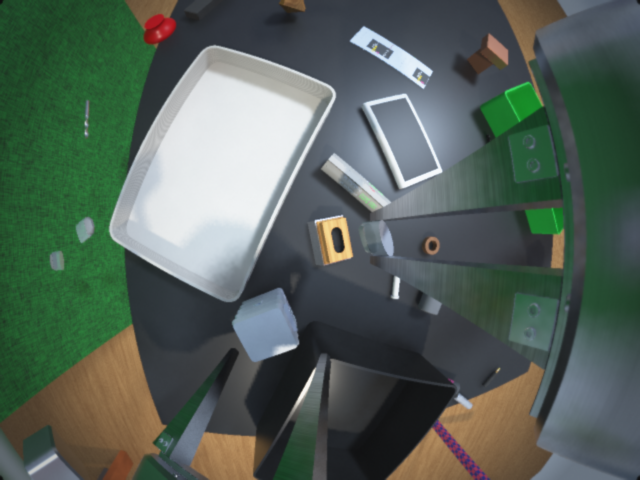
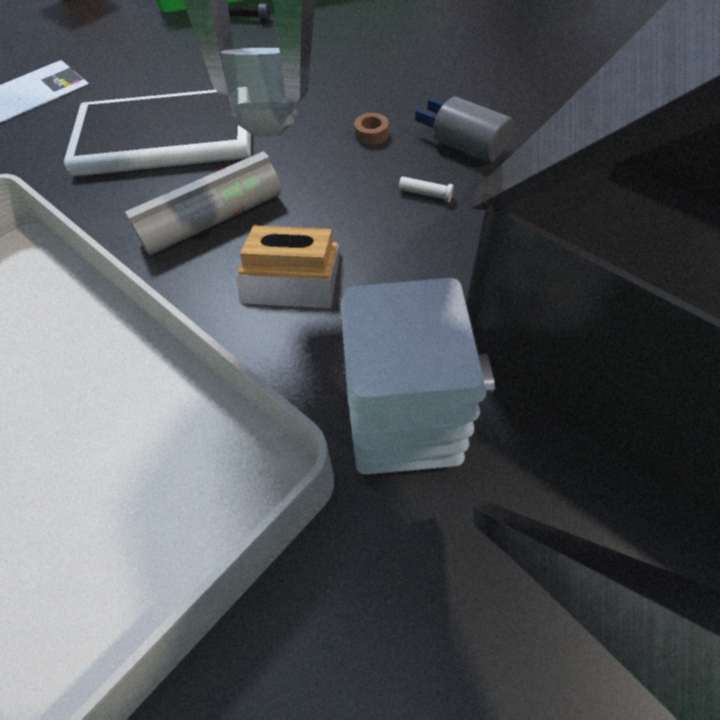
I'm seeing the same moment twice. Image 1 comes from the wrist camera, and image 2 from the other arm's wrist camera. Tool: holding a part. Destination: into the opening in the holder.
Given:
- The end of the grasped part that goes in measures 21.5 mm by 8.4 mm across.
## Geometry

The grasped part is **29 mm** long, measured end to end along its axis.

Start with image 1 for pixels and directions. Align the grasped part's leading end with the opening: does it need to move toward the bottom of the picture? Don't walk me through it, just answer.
yes

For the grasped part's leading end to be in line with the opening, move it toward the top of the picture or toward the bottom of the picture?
down

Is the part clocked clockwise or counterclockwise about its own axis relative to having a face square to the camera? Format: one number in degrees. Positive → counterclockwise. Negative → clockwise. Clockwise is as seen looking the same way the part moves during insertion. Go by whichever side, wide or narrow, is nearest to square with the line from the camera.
+20.5

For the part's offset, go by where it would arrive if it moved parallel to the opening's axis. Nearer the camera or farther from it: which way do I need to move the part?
Farther from it.

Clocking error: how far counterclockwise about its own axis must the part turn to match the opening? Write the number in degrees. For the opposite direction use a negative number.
-8.8

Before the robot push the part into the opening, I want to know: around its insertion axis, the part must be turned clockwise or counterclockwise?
Clockwise

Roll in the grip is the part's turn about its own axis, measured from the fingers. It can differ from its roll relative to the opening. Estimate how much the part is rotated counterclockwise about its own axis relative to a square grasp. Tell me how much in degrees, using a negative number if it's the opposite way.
+20.7

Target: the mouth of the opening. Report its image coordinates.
[338, 240]

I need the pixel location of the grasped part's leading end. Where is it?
[363, 238]

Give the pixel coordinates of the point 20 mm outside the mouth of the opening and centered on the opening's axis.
[348, 240]

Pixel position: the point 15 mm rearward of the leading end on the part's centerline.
[374, 238]

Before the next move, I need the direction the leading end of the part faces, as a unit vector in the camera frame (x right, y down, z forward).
[-0.37, 0.00, 0.93]

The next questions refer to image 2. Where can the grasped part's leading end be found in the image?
[267, 134]

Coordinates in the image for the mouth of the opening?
[287, 240]

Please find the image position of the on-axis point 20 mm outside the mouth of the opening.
[282, 199]

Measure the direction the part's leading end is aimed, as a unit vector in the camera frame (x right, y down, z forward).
[0.01, 0.72, 0.69]

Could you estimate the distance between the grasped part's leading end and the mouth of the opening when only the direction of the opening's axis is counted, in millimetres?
48

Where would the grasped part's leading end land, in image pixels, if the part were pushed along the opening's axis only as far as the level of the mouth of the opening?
[281, 243]

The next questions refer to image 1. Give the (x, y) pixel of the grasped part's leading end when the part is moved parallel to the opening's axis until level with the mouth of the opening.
[335, 238]

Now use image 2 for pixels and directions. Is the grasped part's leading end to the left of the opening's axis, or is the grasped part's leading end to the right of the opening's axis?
left

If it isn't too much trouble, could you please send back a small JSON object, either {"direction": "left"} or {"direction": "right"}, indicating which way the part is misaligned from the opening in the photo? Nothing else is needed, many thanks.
{"direction": "left"}
